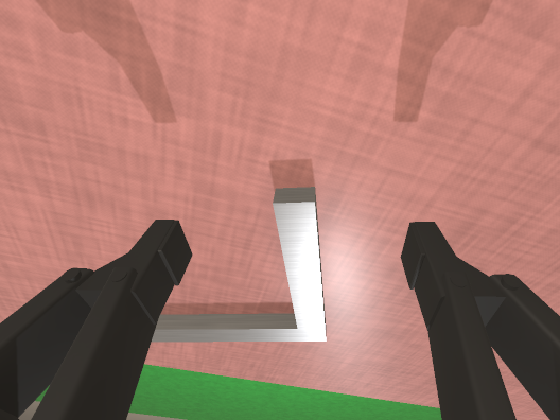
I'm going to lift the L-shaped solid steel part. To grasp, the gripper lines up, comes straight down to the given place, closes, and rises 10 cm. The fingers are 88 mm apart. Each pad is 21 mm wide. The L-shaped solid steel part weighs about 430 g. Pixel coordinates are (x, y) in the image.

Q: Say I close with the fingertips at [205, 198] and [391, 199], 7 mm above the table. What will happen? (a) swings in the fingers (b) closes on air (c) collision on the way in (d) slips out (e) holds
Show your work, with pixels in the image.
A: Way in: clear.
The fingers overlap it by 4 mm from their tips.
Width at the pads: 19 mm
Once gripped, the pads press on it head-on.
Weight: about 430 g
Center of mass: [262, 304], 97 mm horizontally from the middle of where it's gripped
That's more twist than the pads can resist.
Answer: a
